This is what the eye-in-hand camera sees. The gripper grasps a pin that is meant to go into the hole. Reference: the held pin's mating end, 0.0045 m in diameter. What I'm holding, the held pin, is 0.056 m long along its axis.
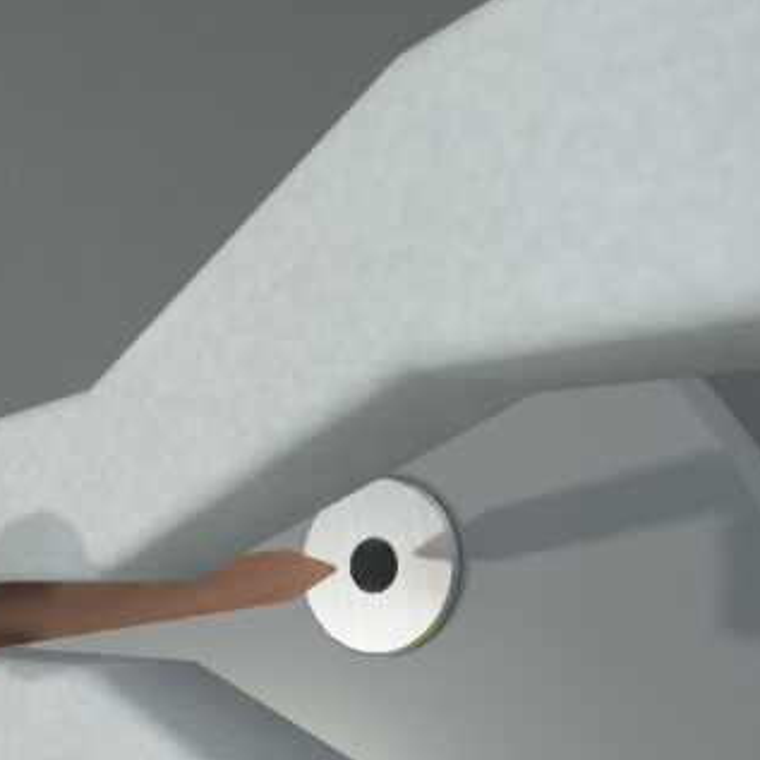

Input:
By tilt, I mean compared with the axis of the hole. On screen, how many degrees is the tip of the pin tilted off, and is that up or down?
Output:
6°, up

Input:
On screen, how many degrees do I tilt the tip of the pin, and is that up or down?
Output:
6°, down
